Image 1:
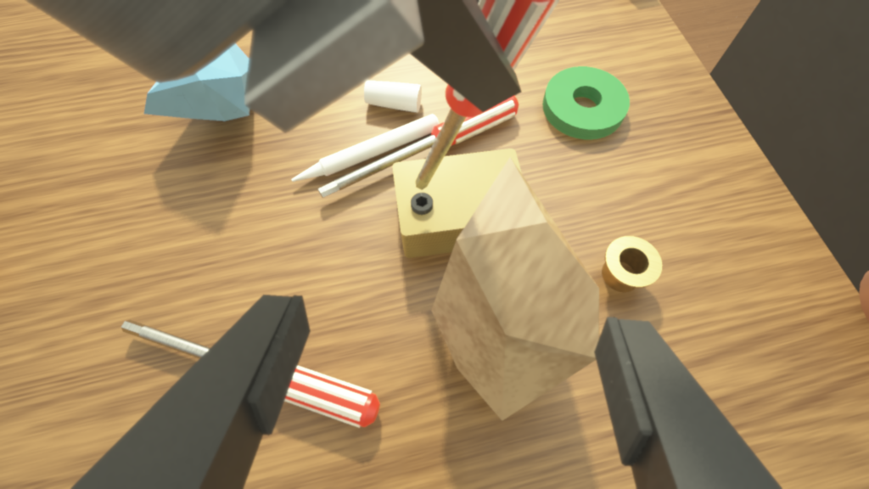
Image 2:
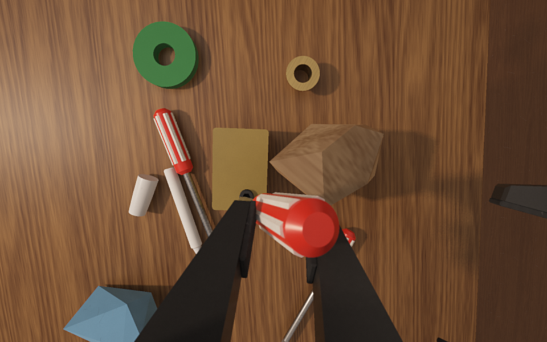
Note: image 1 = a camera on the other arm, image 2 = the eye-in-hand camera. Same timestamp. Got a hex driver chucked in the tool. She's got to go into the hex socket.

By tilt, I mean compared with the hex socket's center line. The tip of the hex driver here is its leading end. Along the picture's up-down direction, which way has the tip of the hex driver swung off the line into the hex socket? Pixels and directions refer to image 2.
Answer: Downward
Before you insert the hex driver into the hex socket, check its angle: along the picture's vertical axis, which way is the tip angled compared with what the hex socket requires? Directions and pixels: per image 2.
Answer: Down
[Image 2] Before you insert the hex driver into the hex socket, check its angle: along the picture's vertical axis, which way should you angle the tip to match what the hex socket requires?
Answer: Up
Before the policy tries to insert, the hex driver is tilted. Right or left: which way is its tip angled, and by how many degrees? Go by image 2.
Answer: Left, 14 degrees
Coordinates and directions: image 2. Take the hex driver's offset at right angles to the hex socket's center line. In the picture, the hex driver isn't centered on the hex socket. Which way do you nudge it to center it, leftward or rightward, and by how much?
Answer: Rightward, 2.1 mm
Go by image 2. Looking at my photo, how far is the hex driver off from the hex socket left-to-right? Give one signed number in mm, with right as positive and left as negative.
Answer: -2.1 mm
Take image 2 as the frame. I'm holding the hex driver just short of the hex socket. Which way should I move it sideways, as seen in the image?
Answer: Right.
